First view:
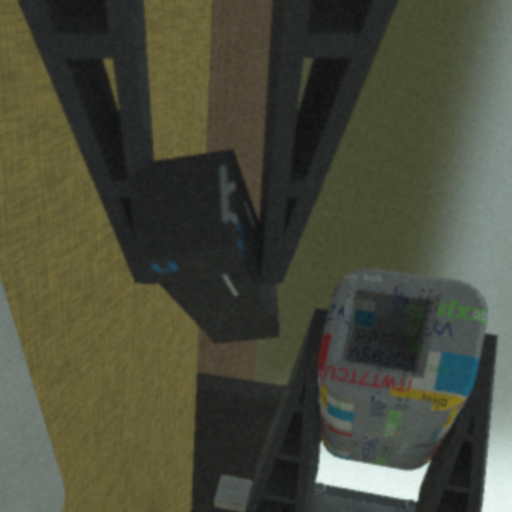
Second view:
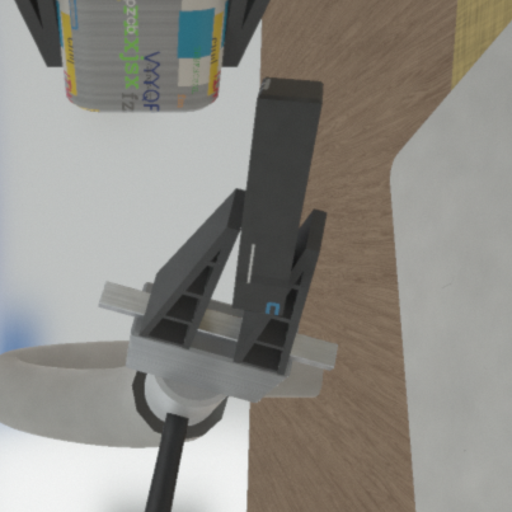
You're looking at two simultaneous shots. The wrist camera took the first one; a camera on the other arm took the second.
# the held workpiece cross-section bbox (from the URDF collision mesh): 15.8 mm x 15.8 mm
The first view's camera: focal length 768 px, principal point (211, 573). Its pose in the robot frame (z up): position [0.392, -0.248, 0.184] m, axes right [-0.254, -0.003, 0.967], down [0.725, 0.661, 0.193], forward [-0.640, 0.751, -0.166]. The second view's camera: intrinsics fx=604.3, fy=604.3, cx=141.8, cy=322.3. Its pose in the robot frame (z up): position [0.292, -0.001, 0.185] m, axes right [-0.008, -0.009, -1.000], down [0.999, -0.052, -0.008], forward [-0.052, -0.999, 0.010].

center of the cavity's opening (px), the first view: (386, 327)
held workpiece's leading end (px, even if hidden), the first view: (245, 307)
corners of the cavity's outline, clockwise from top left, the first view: (357, 285), (432, 296), (417, 370), (341, 358)
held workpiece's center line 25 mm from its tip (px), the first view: (228, 279)
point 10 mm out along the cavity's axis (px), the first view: (390, 310)
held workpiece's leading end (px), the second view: (291, 87)
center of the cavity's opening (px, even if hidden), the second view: (157, 79)
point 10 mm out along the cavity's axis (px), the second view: (157, 115)
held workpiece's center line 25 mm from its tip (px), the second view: (277, 179)
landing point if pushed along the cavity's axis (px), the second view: (292, 81)
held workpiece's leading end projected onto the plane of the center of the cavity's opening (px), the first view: (246, 310)
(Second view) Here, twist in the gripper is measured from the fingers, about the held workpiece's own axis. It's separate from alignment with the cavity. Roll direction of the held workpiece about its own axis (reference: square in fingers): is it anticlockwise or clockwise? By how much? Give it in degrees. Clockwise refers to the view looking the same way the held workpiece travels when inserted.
anticlockwise, 3 degrees
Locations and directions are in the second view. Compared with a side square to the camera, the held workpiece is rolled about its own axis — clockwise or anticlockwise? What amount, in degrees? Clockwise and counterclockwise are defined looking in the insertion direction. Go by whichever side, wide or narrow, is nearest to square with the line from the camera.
anticlockwise, 1 degree
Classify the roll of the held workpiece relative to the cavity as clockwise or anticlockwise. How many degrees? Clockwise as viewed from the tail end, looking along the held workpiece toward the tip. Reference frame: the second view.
anticlockwise, 14 degrees
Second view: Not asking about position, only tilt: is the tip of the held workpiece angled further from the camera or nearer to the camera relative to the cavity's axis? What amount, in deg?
further, 10 degrees
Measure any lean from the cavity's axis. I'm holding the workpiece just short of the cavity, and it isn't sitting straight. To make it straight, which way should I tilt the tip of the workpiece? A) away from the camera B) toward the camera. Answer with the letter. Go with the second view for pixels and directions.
B
